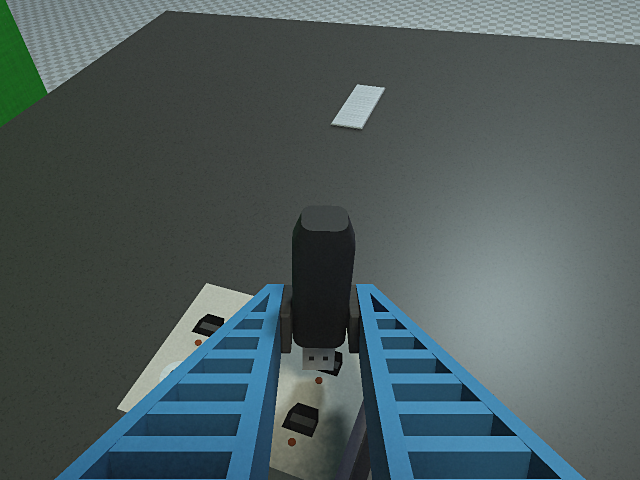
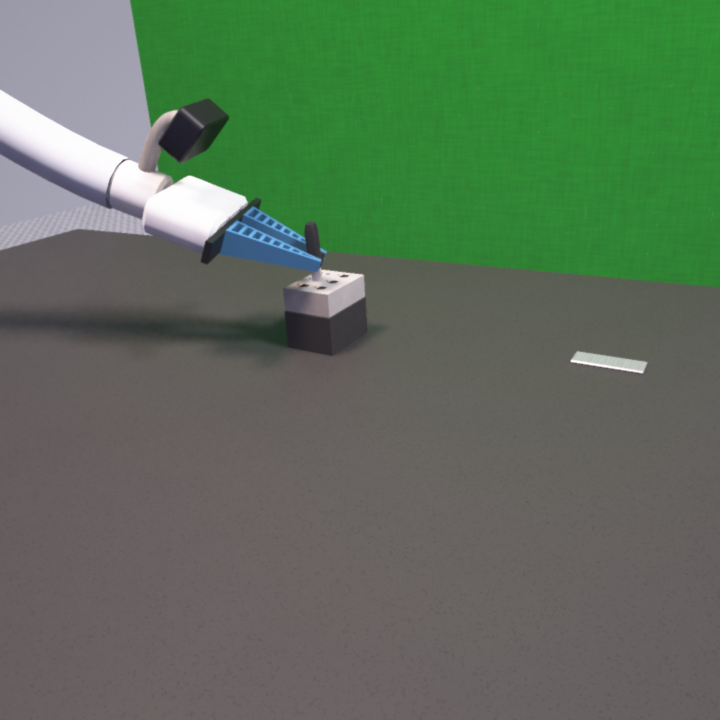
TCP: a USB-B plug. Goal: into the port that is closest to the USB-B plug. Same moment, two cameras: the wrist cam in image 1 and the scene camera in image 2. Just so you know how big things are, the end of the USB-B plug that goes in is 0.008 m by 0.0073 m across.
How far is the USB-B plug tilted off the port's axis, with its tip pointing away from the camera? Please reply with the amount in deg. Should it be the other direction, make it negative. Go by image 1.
2.1
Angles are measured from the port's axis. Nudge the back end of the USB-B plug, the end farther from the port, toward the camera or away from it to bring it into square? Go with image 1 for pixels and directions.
Away from it
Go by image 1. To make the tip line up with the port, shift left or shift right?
right
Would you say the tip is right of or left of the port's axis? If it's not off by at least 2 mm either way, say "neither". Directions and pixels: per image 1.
left
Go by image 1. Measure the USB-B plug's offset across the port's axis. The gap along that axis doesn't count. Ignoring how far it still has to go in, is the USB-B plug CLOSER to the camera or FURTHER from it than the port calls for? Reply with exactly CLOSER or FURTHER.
CLOSER
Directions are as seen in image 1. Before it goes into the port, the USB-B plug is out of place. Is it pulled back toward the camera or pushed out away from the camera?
Pulled back
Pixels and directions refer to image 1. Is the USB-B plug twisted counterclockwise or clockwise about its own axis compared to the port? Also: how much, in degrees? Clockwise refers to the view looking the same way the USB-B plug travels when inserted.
counterclockwise, 21.4°
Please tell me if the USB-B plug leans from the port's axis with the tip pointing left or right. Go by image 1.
left
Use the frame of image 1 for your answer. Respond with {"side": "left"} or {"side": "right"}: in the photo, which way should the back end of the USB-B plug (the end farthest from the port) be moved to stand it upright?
{"side": "left"}
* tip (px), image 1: [317, 358]
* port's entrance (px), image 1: [327, 360]
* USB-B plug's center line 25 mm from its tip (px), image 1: [320, 298]
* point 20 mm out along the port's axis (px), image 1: [323, 315]
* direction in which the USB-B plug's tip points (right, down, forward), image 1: [-0.03, 0.71, 0.71]
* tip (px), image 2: [317, 279]
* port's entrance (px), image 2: [321, 288]
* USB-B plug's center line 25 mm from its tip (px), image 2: [313, 252]
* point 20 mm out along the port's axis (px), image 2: [319, 265]
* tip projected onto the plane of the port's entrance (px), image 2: [318, 287]
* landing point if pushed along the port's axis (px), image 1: [319, 372]
